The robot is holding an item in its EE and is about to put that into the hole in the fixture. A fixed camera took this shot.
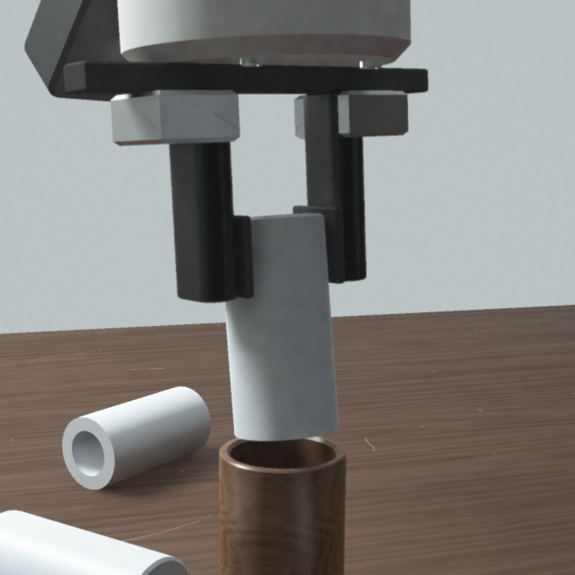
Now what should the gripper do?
Tilt the item's upper end 5° right and 7° towards the camera, pivoting on its tip. Shift the item 0.9 mm left and 1.2 mm away from the camera. Then push it straight in.

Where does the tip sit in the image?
(286, 430)

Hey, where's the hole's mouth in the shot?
(282, 450)

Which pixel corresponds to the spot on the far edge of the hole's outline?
(283, 434)

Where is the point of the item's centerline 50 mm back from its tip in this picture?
(271, 221)

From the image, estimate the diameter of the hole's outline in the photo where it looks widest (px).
106 px

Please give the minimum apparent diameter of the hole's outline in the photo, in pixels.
34 px

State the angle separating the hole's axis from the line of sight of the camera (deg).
72°

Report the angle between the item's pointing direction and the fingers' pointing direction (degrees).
7°

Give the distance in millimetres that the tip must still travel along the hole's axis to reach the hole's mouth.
5.3 mm

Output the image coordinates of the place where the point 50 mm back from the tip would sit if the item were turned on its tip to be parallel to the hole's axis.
(288, 221)

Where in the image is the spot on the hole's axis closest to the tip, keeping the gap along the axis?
(283, 428)

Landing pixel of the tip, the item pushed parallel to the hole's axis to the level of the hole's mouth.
(286, 451)
